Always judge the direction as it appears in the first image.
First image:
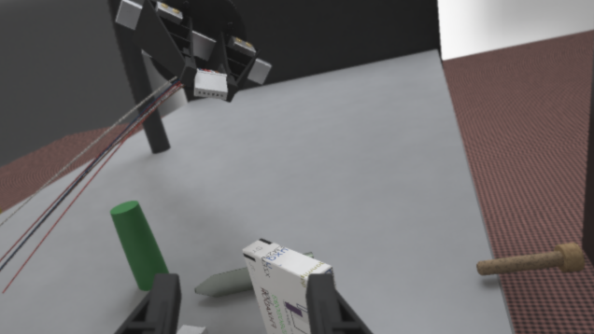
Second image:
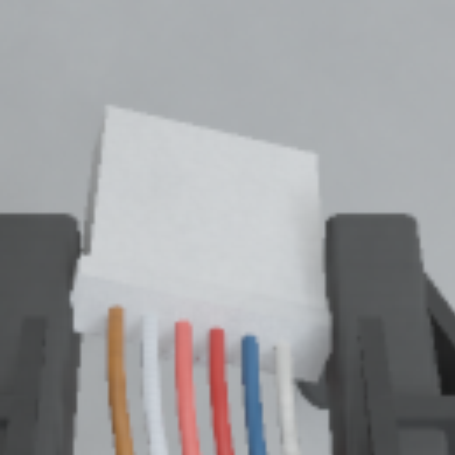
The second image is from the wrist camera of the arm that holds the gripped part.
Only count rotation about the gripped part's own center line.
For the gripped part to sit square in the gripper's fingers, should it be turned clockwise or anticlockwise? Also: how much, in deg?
Clockwise, 15.4 degrees
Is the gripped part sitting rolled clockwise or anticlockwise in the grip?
Anticlockwise
